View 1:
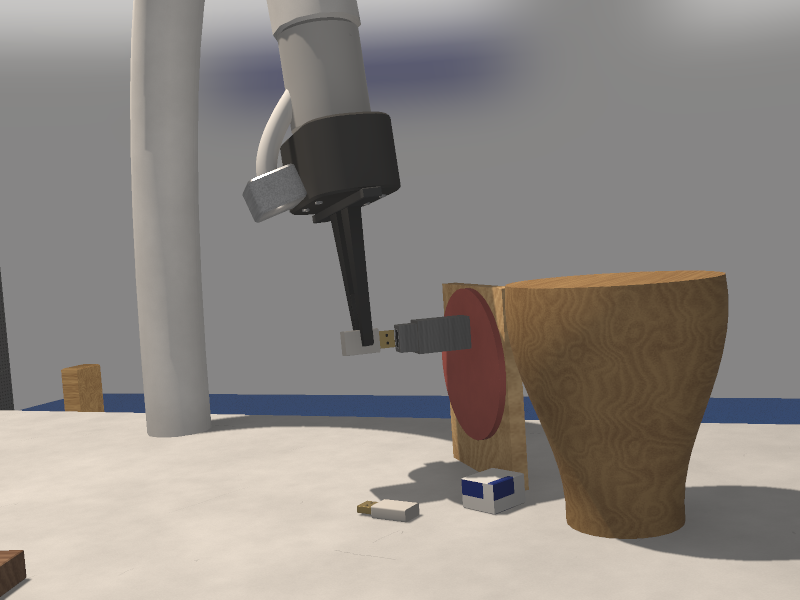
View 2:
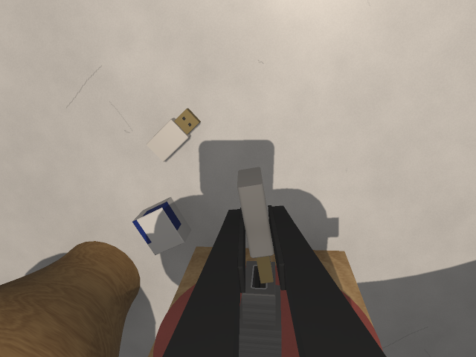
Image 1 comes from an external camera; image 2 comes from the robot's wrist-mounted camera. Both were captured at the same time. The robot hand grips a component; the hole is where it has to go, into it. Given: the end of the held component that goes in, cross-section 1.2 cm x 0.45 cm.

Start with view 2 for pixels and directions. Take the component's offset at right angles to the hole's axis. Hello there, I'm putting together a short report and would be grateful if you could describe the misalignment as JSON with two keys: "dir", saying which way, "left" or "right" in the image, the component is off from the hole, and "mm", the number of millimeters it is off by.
{"dir": "right", "mm": 2.3}
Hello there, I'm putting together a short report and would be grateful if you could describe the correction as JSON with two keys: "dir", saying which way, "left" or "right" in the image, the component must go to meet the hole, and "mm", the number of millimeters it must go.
{"dir": "left", "mm": 2.3}
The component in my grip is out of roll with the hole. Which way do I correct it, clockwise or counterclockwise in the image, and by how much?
Clockwise, by 5.4°.
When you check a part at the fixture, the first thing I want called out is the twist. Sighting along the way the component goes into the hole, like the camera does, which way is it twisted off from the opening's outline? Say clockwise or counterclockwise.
counterclockwise
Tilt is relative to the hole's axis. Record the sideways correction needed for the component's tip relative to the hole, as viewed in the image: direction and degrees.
Left, 7.4°
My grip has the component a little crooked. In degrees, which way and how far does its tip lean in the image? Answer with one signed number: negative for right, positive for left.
-7.4°
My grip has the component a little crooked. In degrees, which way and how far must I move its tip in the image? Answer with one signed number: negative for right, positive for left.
7.4°
